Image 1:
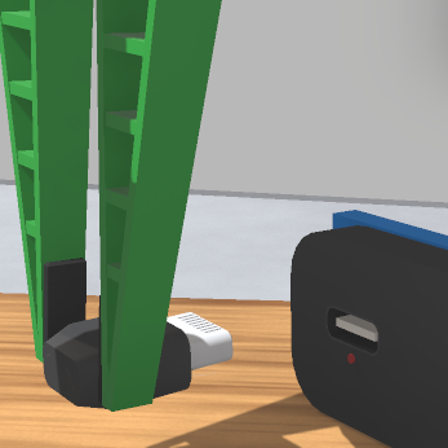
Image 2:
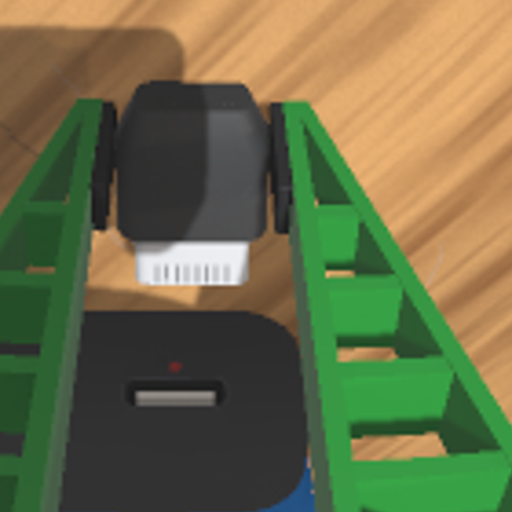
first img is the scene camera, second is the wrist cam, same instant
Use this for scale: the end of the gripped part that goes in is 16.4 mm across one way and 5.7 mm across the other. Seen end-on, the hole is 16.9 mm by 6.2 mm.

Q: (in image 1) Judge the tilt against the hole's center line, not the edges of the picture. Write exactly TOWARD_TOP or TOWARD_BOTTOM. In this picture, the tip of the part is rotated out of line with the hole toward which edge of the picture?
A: TOWARD_TOP

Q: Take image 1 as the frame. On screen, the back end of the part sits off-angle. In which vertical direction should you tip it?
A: Up

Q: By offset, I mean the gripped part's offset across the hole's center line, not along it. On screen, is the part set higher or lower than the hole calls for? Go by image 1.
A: higher

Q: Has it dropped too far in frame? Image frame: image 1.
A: No

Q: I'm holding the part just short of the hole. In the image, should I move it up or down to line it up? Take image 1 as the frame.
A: down

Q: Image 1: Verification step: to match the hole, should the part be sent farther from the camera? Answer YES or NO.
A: NO

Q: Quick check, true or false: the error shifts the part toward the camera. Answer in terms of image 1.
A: False
